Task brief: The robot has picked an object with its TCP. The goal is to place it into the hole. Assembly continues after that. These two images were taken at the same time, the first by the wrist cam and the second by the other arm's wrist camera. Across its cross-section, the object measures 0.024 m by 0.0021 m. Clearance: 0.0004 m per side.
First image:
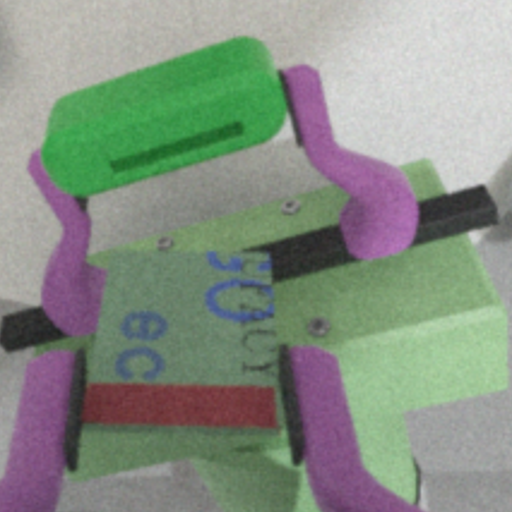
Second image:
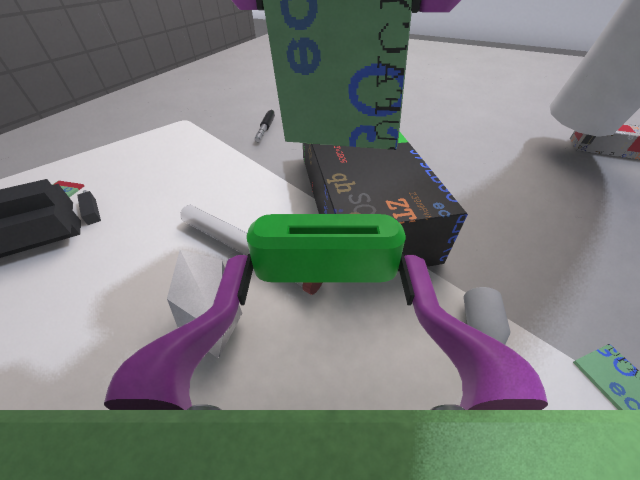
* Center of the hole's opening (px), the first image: (176, 150)
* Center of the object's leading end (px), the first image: (190, 255)
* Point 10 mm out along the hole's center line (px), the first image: (176, 182)
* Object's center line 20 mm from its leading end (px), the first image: (185, 354)
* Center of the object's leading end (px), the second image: (339, 143)
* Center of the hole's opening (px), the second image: (333, 229)
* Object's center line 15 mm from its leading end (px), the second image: (336, 61)
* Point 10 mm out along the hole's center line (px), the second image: (333, 199)
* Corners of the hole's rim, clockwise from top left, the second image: (289, 226), (377, 226), (378, 232), (288, 232)
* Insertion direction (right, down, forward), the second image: [0.00, 0.75, 0.66]
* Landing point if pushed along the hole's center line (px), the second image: (336, 236)
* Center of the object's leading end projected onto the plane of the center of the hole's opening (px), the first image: (185, 163)
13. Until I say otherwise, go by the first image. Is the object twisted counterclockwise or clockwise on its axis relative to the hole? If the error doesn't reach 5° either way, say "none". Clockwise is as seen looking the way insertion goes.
Clockwise
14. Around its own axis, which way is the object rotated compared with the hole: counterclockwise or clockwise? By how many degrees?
18.4° clockwise
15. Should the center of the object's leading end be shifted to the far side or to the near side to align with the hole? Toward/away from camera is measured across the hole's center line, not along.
Near side
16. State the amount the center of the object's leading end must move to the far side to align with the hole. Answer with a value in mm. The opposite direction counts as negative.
-2.8
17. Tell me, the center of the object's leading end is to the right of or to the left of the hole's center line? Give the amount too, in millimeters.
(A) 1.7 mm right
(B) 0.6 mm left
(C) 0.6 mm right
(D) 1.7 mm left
A
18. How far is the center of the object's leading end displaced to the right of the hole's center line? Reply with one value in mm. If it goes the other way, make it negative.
1.7
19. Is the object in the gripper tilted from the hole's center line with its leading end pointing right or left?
Right
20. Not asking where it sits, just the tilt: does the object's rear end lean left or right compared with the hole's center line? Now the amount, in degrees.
3.6° left
